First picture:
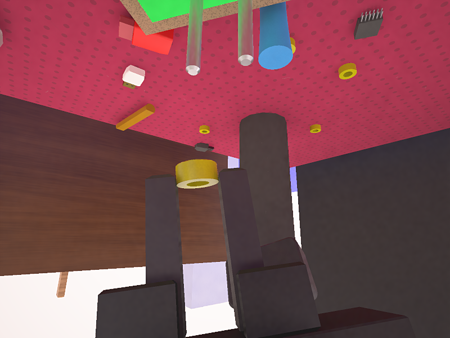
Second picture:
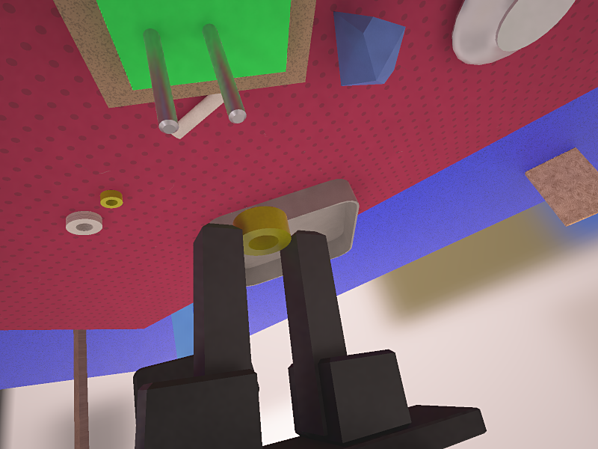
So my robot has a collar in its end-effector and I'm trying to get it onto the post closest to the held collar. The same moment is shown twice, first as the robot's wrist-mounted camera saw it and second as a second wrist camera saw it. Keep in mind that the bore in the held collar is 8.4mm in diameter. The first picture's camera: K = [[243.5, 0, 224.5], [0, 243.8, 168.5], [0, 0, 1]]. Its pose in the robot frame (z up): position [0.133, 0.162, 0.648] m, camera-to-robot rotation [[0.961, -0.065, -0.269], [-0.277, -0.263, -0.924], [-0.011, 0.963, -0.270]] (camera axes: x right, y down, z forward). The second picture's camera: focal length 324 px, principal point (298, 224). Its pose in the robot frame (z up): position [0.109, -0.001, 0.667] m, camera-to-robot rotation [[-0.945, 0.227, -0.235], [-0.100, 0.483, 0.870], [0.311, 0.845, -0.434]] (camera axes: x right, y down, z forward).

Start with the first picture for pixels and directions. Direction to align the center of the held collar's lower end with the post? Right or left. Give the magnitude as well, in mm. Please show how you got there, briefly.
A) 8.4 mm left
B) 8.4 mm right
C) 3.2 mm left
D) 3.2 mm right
Leading end at (196, 165), post at (192, 72)
Gap along the axis ≈ 41.5 mm
Pushed straight on, it lands at (200, 71)
Its miss has a component of 7.5 px right
Scale that way ≈ 2.37 px/mm
Offset = 7.5 / 2.37 = 3.2 mm
=> C

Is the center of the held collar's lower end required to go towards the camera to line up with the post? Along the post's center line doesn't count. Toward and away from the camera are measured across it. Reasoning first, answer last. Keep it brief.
The first picture: leading end at (196, 165), post at (192, 72)
The second picture: leading end at (260, 221), post at (238, 118)
Let g be the gap along the axis, d the offset away from the first picture's camera, and s the offset to the right in the first picture
s ≈ 3.1 mm
In the first picture it looks 32.6 mm out along the axis: 0.8 g + 0.6 d - 0.01 s = 32.6
In the second picture it looks 28.1 mm out along the axis: 0.7 g - 0.59 d - 0.41 s = 28.1
Solving: g = 41.3 mm, d = -0.7 mm
=> no

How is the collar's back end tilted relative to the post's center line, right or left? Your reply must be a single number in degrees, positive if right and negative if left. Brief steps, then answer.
Leading end at (196, 165)
10 mm back along its center line: (198, 191)
If it were straight, that would be at (195, 191)
The difference has a component of 3.6 px right
At about 2.73 px/mm, that's 3.6 / 2.73 = 1.3 mm
Its back end leans asin(1.3 / 10) = 7° that way, so its leading end points left
=> 7
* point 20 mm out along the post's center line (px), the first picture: (190, 114)
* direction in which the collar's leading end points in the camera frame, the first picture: [-0.12, -0.96, 0.26]
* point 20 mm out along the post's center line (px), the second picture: (252, 162)
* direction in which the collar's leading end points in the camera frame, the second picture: [-0.19, -0.85, 0.50]
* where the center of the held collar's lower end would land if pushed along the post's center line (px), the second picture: (228, 119)
